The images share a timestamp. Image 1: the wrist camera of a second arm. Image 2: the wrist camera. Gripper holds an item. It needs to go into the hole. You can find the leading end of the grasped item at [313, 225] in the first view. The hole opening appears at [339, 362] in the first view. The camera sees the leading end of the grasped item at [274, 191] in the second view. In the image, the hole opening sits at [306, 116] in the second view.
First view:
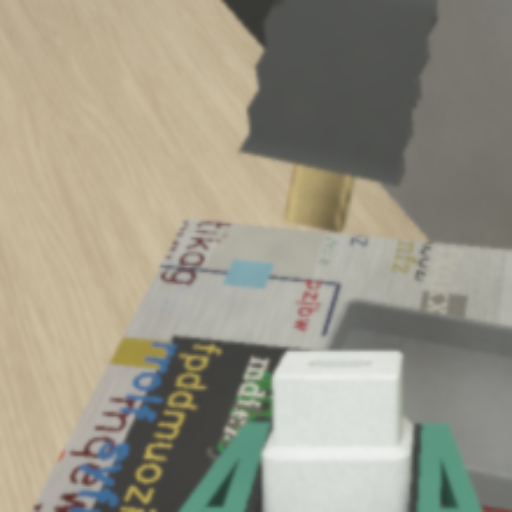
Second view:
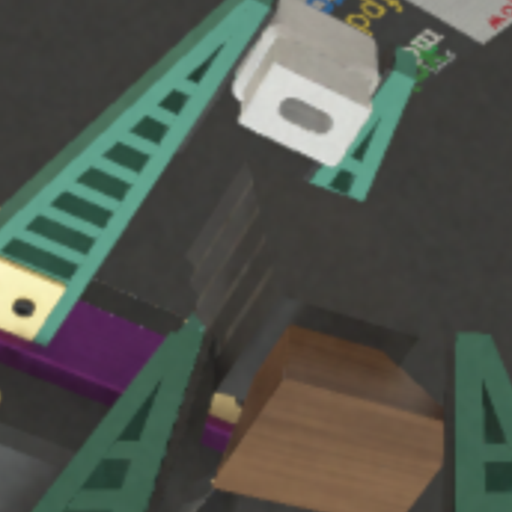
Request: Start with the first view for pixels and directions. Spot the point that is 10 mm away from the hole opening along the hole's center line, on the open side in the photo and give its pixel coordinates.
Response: [339, 290]
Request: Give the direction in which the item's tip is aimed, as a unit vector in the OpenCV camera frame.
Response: [-0.21, 0.97, 0.10]
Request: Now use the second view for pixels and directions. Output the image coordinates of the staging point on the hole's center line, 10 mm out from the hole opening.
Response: [305, 149]
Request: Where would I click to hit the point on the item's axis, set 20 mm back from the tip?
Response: [299, 289]
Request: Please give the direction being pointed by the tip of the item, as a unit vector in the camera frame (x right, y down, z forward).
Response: [-0.25, -0.45, 0.85]
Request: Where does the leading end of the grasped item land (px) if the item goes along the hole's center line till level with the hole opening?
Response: [278, 123]
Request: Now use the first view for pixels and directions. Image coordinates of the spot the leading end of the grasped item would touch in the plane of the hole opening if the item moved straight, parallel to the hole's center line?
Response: [315, 369]
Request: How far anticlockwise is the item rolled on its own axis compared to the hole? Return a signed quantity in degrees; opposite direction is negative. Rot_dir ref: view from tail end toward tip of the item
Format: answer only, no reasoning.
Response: -1
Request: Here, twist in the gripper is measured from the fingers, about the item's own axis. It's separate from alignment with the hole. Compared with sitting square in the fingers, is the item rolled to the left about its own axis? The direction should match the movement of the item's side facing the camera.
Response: yes
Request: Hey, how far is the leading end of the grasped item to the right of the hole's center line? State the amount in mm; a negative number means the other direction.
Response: -3
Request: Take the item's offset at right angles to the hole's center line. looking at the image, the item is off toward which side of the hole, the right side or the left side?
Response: the left side
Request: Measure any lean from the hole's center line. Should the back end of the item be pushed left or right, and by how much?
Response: Left, 12°
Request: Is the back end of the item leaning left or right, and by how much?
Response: Right, 12°
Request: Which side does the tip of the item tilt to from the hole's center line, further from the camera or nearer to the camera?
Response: further
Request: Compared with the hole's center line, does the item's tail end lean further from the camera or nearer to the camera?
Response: nearer
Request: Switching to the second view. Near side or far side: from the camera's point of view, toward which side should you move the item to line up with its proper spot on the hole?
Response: Near side
